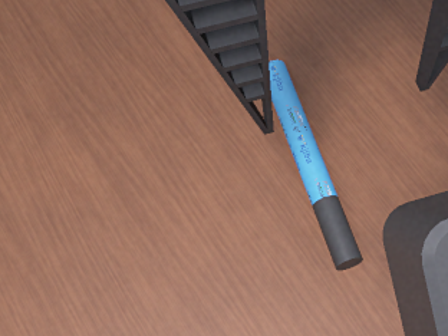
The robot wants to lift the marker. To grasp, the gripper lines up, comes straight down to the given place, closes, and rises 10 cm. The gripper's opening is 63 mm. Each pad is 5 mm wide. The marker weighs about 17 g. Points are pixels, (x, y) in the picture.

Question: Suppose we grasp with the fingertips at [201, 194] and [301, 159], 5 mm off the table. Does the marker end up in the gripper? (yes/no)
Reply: no
